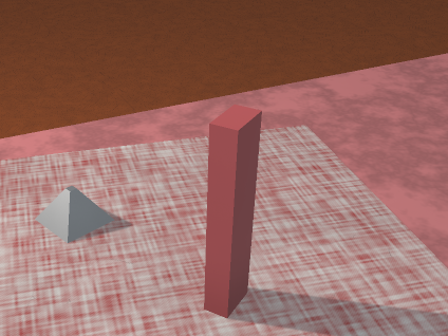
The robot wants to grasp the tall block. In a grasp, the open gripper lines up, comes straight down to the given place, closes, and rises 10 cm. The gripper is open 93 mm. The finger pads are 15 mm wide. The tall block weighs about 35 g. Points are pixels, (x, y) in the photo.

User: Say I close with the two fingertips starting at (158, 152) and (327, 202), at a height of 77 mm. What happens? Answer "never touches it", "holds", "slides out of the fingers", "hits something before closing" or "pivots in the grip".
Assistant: holds
